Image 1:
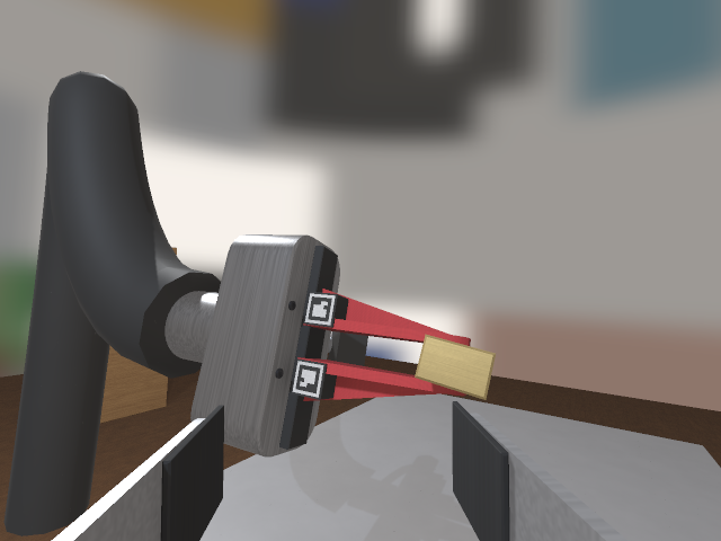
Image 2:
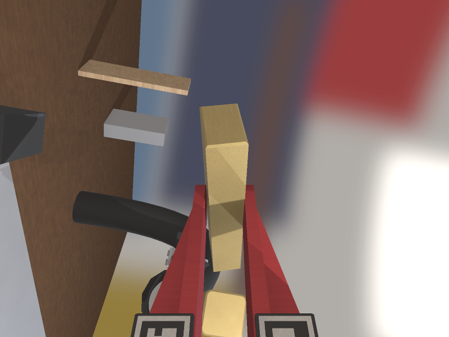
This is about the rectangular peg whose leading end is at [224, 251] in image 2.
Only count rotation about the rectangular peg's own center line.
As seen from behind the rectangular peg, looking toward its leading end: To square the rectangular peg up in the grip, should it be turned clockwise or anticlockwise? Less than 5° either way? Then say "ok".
Clockwise
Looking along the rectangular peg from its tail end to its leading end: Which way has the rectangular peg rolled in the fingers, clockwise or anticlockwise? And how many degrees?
Anticlockwise, 8°
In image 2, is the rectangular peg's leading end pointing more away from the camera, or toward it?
Away
